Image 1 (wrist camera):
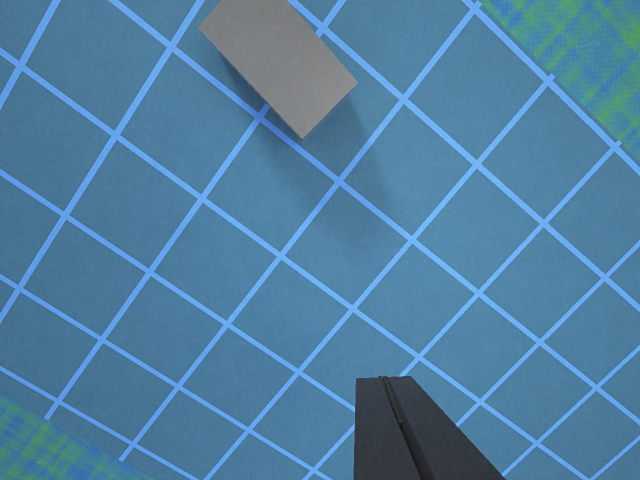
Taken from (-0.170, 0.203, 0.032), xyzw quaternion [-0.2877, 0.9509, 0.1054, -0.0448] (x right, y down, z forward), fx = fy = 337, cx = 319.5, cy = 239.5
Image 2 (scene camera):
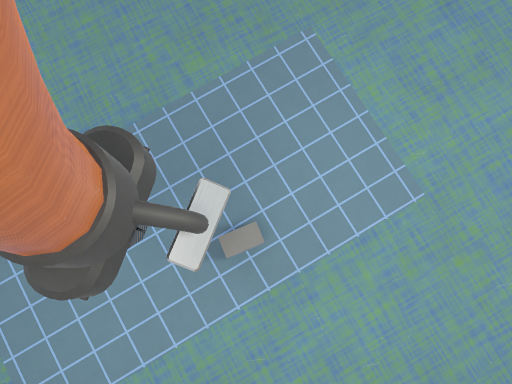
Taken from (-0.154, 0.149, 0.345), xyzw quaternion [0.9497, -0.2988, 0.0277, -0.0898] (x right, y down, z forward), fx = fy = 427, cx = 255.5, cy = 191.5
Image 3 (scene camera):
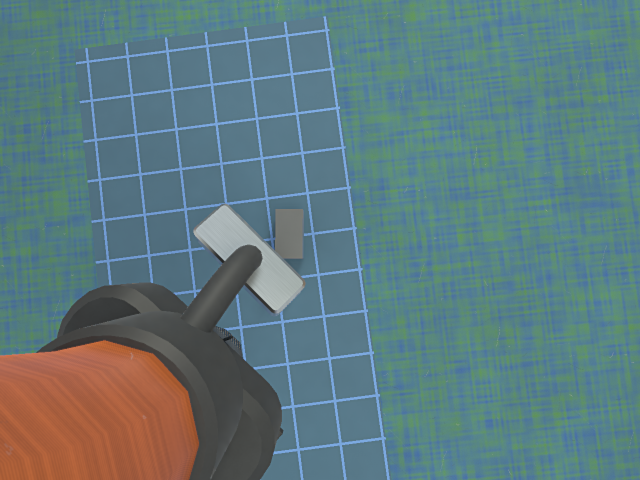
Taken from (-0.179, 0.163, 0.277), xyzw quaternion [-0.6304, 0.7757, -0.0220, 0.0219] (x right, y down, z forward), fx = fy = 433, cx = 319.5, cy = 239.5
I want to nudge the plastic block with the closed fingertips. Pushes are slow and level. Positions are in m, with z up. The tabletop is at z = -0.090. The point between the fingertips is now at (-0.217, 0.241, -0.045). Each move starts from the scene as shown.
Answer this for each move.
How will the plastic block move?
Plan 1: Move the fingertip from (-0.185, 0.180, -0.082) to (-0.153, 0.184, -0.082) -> It slides along with almost no turn.
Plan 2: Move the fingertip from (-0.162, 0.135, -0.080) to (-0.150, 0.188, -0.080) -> It slides, and turns clockwise by about 35° (seen from above).
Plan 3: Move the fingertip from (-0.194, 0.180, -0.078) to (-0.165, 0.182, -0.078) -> It slides along with almost no turn.
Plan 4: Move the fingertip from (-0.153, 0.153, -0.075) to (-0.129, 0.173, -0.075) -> It slides, and turns counterclockwise by about 25° (seen from above).
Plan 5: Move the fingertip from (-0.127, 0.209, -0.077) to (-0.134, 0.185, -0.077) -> It slides, and turns clockwise by about 35° (seen from above).
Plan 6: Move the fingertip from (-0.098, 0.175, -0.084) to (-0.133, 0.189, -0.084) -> It slides, and turns counterclockwise by about 15° (seen from above).
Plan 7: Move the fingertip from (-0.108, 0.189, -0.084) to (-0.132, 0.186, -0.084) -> It slides along with almost no turn.
